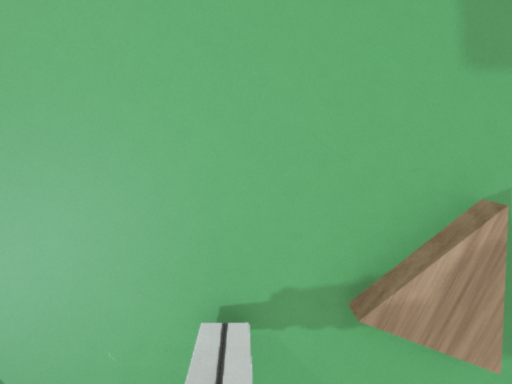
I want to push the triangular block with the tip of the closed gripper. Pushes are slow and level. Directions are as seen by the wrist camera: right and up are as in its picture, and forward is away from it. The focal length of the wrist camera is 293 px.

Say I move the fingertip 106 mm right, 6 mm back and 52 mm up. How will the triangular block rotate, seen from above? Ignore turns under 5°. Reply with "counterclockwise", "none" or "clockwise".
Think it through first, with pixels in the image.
The push goes from [225, 332] to [511, 198].
In the image, it goes mostly right.
The center of mass is at [444, 294].
The push's line passes above the center of mass.
Pushing right, above the center of mass, turns it clockwise.
Answer: clockwise

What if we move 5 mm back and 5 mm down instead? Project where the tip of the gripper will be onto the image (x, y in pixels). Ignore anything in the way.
[224, 351]

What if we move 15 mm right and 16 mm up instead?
[264, 292]
